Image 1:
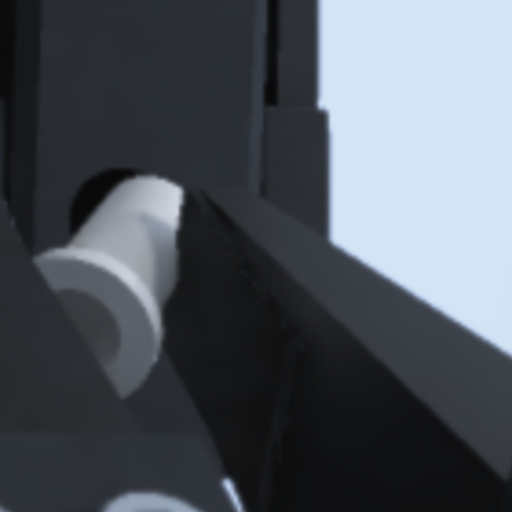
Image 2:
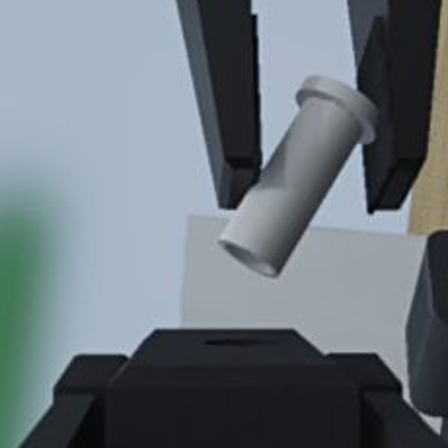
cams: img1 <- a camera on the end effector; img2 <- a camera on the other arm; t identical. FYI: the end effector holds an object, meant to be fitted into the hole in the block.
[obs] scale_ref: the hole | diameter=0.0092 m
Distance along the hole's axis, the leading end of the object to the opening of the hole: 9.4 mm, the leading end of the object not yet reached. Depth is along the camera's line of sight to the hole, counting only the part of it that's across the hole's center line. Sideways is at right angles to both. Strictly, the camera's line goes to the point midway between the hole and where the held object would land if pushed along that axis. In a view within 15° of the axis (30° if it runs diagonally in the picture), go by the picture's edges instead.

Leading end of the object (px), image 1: [152, 223]
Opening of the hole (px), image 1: [120, 219]
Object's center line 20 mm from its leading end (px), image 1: [84, 319]
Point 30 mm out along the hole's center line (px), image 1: [264, 296]
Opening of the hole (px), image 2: [243, 342]
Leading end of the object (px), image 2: [248, 259]
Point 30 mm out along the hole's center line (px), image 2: [242, 80]
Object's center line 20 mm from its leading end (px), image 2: [333, 118]
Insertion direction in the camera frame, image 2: [0.00, 1.00, -0.08]
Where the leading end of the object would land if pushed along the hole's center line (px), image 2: [248, 343]
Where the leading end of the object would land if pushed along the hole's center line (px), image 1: [115, 204]
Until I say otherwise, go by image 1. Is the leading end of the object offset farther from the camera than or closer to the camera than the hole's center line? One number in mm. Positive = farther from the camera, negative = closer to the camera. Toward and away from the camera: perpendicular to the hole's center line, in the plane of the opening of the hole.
-1.0
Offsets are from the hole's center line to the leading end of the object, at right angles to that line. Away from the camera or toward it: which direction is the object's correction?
Away from the camera.
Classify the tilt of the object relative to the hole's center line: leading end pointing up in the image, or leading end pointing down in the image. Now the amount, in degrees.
Up, 24°
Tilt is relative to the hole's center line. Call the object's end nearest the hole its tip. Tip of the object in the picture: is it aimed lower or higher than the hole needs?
higher
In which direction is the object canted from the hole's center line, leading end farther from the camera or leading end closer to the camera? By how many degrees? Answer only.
Farther, 24°
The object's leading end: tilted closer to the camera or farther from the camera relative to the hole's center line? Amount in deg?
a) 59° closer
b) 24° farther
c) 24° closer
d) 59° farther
b
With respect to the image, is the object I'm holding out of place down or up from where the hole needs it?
up
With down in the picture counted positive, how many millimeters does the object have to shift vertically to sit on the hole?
0.9 mm
